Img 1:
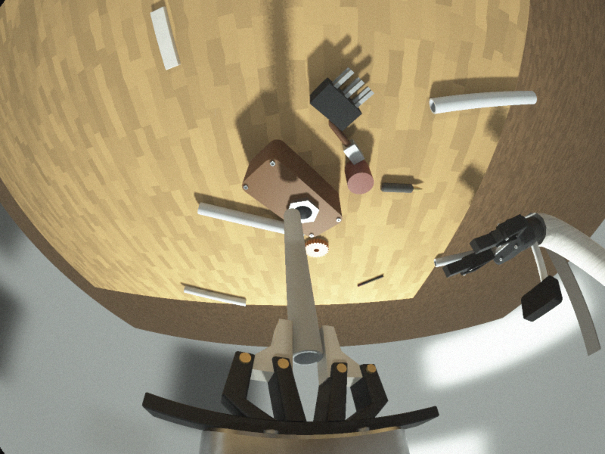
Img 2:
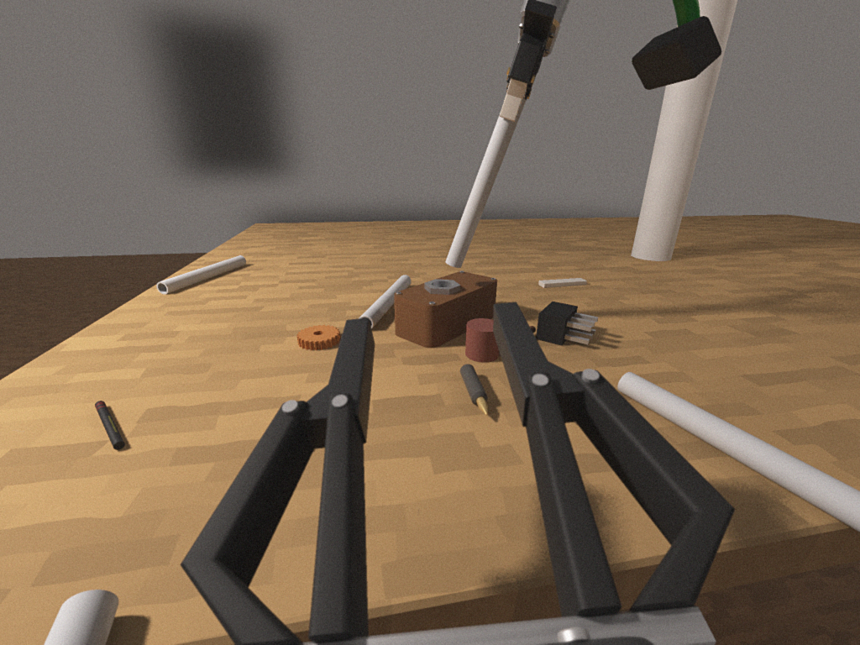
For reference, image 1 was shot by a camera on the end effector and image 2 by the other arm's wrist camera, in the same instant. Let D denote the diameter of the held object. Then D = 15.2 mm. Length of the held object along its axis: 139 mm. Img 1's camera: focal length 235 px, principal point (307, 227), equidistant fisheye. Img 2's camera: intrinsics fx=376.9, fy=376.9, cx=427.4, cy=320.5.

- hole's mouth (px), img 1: (302, 212)
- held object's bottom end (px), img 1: (292, 215)
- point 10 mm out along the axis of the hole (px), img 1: (302, 219)
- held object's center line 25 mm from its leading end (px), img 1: (293, 229)
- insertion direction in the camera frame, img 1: [0.00, -0.74, 0.67]
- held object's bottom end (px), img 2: (453, 264)
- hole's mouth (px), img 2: (442, 284)
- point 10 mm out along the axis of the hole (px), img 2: (442, 273)
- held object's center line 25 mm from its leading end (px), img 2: (463, 238)
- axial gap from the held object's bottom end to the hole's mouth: 15 mm
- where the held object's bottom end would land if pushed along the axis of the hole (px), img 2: (452, 280)
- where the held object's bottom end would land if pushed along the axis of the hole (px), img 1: (292, 204)
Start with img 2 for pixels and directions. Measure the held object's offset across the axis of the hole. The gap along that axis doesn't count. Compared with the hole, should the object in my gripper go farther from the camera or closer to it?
It should go closer to the camera.
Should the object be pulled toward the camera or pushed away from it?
pulled
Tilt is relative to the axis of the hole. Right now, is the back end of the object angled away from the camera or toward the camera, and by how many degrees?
Toward the camera, 3 degrees
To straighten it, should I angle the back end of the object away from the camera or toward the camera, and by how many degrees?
Away from the camera, 3 degrees
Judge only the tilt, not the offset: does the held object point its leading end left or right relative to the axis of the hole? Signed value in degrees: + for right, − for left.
-18
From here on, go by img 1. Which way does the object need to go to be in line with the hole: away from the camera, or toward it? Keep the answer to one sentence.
It needs to go away from the camera.
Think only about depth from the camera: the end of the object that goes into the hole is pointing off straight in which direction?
Away from the camera
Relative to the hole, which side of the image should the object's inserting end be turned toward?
Right
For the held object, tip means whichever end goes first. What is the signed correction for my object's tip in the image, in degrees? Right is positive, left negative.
5°
